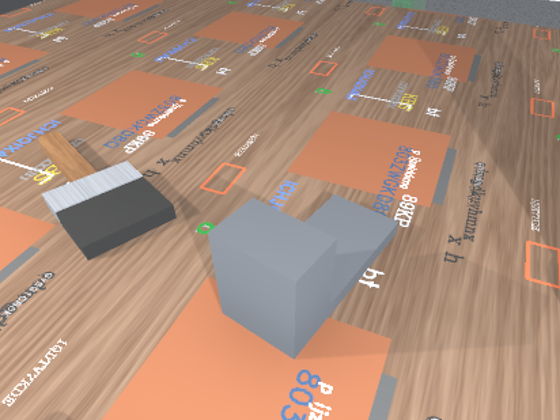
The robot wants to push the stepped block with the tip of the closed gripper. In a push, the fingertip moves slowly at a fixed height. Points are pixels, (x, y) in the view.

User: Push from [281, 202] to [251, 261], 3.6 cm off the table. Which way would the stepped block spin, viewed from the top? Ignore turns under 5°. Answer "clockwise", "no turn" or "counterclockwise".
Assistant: counterclockwise
